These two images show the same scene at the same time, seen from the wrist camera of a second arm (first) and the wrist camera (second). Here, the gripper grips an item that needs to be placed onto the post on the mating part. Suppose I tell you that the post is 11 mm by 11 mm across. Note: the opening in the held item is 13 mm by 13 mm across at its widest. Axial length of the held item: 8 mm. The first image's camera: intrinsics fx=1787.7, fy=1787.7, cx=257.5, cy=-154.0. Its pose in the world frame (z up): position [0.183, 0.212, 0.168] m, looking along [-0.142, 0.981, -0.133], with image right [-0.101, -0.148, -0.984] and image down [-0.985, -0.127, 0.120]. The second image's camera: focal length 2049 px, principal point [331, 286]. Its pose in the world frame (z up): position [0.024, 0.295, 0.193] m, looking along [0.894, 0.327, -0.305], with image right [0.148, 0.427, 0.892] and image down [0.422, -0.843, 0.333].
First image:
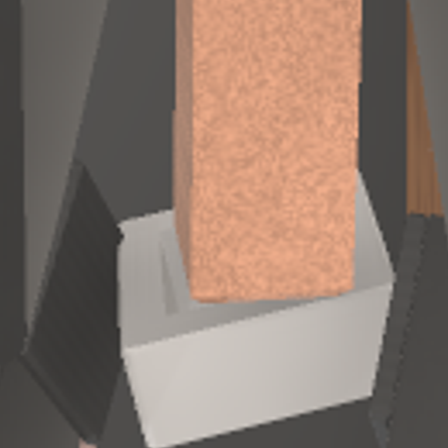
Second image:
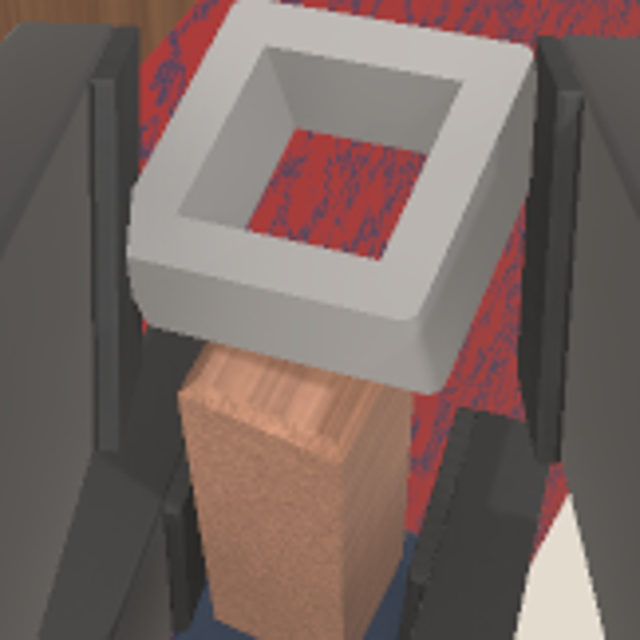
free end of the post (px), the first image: [260, 268]
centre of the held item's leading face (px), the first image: [246, 250]
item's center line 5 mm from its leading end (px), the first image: [261, 308]
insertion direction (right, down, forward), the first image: [0.02, -0.97, -0.24]
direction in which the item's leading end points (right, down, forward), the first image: [-0.22, -0.94, -0.27]
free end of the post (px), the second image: [298, 348]
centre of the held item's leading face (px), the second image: [349, 228]
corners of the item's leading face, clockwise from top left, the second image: [269, 78], [555, 132], [440, 400], [140, 326]
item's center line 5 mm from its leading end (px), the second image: [331, 180]
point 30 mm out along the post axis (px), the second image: [285, 61]
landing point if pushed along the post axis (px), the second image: [349, 249]
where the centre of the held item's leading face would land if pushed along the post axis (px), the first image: [247, 220]

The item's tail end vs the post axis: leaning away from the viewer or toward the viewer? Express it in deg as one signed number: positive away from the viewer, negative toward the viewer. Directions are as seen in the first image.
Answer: 2.0

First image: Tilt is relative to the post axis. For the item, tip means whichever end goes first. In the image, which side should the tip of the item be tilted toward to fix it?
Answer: Right

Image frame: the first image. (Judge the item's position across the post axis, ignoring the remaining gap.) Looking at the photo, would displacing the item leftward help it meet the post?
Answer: No

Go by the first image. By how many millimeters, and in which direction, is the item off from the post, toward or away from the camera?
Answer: 7.5 mm away from the camera

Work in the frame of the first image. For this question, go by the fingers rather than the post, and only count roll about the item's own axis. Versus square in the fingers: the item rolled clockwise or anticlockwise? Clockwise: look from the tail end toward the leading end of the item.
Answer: clockwise

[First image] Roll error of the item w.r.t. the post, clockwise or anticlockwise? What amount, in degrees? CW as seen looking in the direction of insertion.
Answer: 3.2° anticlockwise

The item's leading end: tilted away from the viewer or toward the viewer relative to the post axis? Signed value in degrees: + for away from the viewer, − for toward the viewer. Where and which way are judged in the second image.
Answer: -6.0

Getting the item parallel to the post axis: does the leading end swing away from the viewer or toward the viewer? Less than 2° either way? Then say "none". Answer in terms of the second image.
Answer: away
